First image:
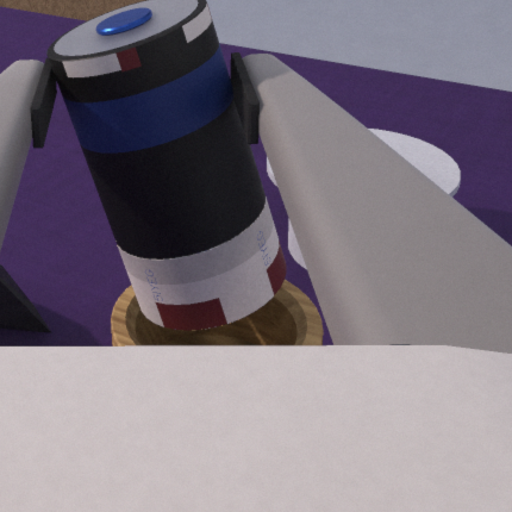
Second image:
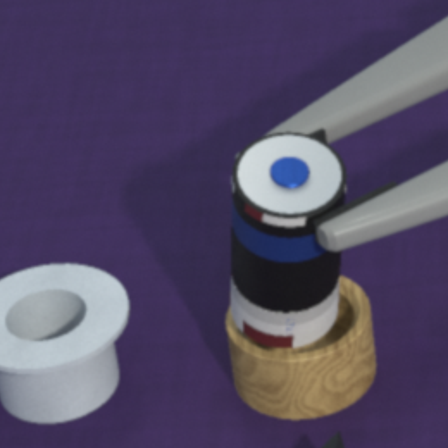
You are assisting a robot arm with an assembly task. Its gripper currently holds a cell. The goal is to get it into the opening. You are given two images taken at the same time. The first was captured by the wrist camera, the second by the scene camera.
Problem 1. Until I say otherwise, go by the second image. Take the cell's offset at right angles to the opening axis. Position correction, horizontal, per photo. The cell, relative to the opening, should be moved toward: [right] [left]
Right
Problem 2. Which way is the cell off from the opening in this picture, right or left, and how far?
Left, 4 mm
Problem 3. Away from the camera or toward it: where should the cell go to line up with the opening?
Away from it
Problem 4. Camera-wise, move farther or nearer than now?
Farther
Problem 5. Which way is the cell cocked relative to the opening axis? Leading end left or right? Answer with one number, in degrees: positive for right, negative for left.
-6
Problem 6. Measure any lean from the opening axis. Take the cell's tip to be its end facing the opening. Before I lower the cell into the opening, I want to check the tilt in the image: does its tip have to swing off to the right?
Yes
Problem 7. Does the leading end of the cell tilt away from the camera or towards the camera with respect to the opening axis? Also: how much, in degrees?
away, 15°
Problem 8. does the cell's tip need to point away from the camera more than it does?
no
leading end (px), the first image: (211, 282)
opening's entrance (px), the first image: (214, 317)
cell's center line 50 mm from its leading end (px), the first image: (141, 75)
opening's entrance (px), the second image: (297, 313)
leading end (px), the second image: (284, 305)
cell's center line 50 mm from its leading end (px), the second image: (288, 198)
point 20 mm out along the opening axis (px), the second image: (291, 261)
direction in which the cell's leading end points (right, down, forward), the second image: [-0.05, 0.72, 0.69]
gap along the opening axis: 6 mm
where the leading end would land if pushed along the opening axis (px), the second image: (286, 319)
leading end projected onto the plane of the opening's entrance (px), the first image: (211, 304)
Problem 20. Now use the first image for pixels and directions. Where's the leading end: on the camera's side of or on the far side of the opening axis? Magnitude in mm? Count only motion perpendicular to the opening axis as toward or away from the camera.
far side, 5 mm
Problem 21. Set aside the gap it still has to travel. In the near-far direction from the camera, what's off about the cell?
It's too far from the camera.
